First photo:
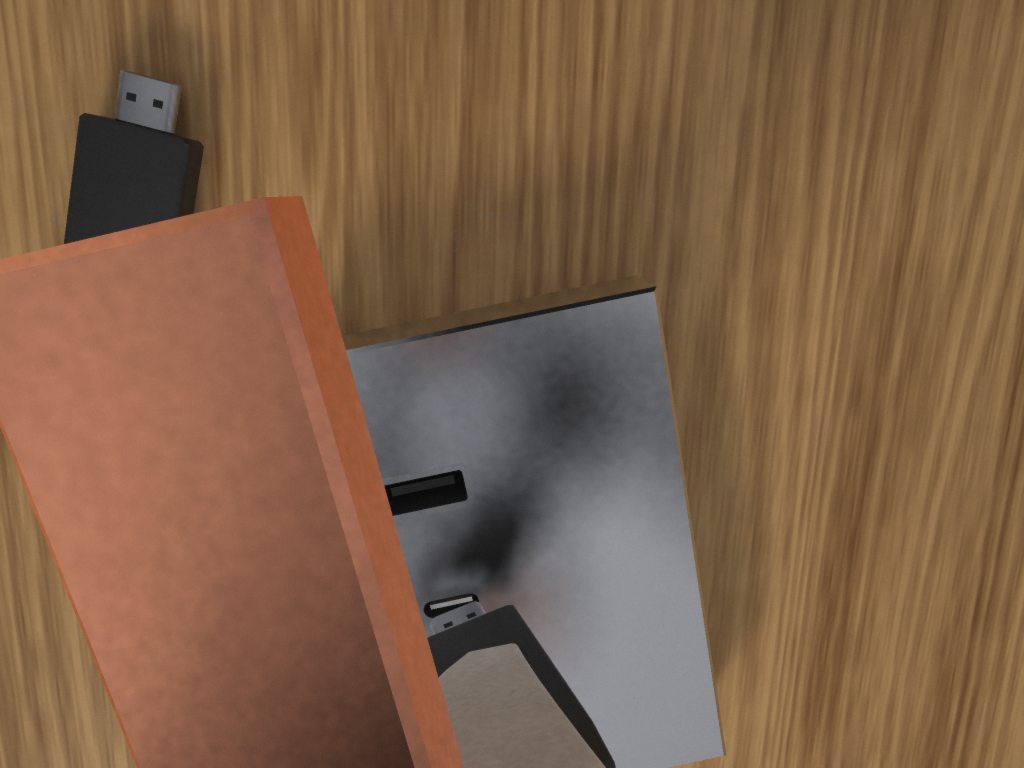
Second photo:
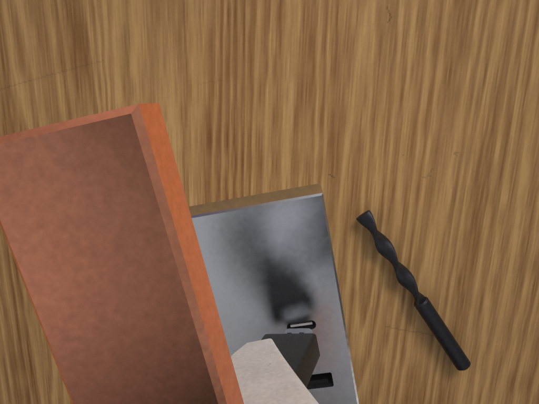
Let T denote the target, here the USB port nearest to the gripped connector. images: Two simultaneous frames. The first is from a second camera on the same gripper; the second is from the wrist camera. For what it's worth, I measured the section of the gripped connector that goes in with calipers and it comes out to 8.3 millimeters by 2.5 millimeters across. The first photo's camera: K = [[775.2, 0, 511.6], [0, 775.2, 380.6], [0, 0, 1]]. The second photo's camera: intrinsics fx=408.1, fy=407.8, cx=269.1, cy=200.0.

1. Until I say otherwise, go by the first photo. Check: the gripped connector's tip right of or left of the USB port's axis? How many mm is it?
0.6 mm right
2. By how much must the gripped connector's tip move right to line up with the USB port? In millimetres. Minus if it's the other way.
-0.6
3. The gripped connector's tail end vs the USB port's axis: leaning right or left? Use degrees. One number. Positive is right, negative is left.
16
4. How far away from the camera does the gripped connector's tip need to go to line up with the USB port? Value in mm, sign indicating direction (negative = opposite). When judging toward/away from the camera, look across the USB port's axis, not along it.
0.1
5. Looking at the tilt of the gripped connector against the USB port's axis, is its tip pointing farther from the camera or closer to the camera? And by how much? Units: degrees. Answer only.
1° closer
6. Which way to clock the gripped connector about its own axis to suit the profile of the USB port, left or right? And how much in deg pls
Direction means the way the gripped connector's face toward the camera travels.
2° right
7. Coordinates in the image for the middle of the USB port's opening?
(451,605)
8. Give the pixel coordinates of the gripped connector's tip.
(455,615)
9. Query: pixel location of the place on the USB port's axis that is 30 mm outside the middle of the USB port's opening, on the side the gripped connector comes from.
(449,738)
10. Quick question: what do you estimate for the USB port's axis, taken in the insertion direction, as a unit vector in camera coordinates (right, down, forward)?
[-0.07, -0.24, 0.97]
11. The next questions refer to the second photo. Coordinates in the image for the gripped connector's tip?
(299,331)
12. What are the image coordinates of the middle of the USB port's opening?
(301,326)
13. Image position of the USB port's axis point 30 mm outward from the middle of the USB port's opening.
(302,396)
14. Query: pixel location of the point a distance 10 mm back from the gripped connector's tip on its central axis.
(288,350)
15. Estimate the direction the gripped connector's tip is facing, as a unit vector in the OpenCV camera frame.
[0.35, -0.20, 0.92]
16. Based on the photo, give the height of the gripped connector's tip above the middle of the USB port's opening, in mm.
3.0
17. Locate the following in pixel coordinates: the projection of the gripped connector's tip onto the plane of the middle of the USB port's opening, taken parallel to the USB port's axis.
(299,326)
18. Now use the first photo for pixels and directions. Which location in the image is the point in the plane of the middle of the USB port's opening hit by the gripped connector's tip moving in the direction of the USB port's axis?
(455,604)
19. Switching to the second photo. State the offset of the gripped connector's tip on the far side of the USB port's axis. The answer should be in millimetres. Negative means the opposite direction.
0.1
